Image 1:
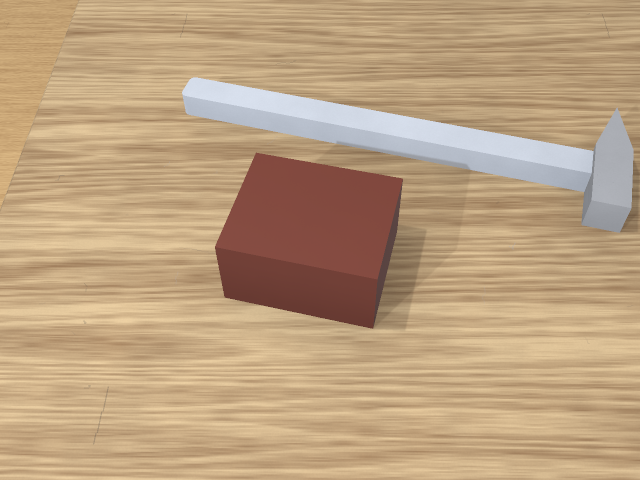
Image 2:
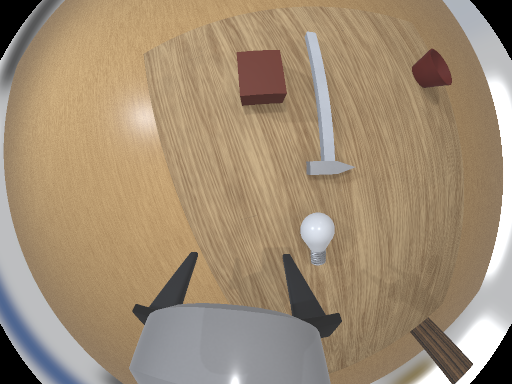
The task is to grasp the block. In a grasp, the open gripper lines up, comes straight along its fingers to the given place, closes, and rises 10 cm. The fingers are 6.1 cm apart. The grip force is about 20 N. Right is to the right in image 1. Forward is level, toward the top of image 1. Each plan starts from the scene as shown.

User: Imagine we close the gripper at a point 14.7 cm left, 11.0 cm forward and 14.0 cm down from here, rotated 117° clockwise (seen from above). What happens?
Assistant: It slips out as the fingers close.

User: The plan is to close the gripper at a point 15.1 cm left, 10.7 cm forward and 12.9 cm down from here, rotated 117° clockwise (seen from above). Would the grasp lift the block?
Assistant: No
